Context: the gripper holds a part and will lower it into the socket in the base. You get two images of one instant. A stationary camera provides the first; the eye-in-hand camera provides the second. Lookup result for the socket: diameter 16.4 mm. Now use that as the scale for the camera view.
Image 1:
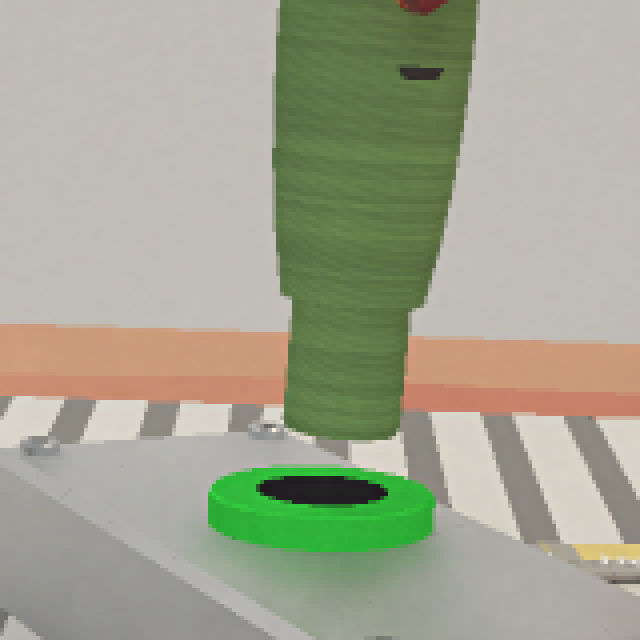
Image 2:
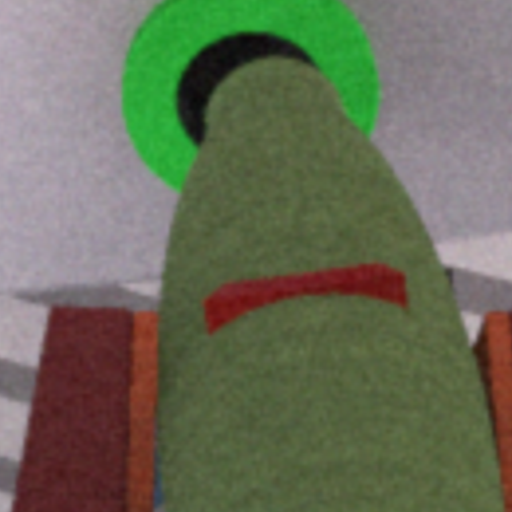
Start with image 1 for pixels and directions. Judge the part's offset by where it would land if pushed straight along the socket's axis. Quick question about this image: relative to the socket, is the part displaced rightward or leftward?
It's displaced rightward.

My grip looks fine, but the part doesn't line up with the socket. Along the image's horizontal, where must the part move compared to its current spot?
To the left of it.

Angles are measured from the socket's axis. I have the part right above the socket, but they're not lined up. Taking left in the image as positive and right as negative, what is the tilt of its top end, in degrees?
-3°

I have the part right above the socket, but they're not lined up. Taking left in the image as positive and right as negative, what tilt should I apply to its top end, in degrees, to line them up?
3°

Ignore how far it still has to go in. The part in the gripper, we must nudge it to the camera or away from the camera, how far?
Away from the camera, 1.6 mm.

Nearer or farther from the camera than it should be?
nearer

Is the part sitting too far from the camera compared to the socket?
No
